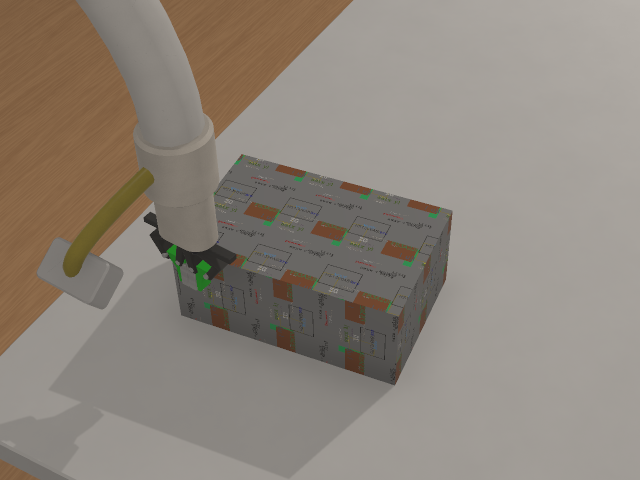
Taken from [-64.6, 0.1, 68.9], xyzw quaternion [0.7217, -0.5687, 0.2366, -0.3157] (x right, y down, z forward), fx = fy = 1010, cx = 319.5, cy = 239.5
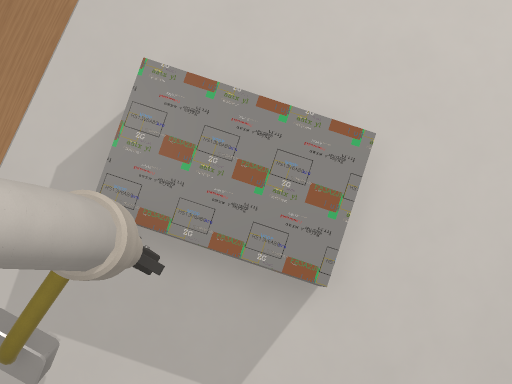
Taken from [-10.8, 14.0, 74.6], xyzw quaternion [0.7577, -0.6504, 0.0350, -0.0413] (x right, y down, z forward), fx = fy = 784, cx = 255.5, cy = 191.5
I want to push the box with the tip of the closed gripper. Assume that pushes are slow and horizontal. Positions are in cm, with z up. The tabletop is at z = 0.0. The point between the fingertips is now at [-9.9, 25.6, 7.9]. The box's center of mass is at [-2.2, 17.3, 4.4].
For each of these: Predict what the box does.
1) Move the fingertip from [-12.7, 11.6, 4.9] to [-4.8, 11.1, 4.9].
It slides, and turns counterclockwise by about 20° (seen from above).
